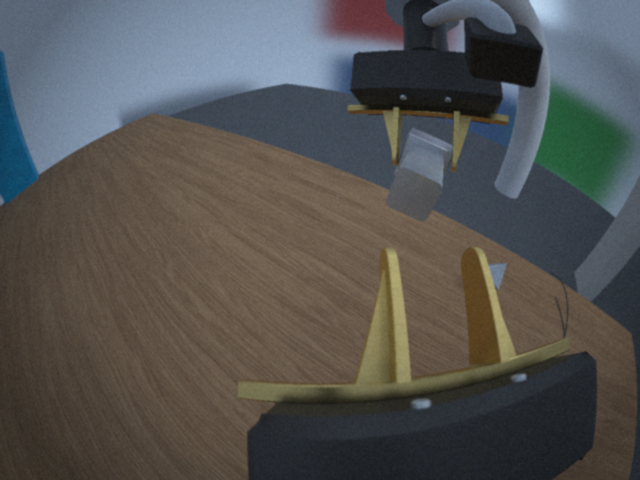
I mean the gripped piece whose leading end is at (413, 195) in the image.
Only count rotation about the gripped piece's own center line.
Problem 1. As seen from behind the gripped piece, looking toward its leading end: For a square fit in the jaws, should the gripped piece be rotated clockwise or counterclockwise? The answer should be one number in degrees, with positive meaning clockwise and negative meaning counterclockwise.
19
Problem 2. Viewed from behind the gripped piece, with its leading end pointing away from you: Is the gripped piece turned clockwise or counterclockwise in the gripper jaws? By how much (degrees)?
19 degrees counterclockwise
